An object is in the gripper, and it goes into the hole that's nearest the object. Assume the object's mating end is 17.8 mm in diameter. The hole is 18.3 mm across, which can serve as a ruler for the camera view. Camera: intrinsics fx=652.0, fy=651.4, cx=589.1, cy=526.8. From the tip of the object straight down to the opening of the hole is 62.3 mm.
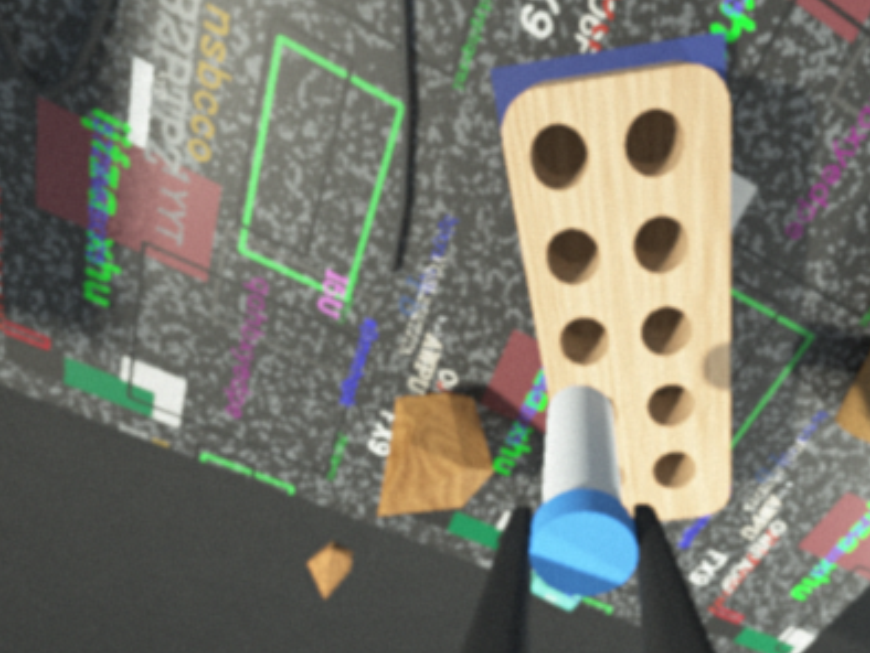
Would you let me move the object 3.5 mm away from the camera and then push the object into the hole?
Yes. It's already straight, so go ahead.
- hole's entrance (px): (584, 341)
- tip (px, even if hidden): (580, 412)
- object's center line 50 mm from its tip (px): (582, 515)
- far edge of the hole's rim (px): (583, 365)
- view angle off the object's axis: 26°
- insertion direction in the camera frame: [0.00, -0.60, 0.80]
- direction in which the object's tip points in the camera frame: [-0.02, -0.59, 0.81]
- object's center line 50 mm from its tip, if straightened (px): (577, 518)
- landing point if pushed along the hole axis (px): (583, 332)
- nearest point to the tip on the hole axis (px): (582, 424)
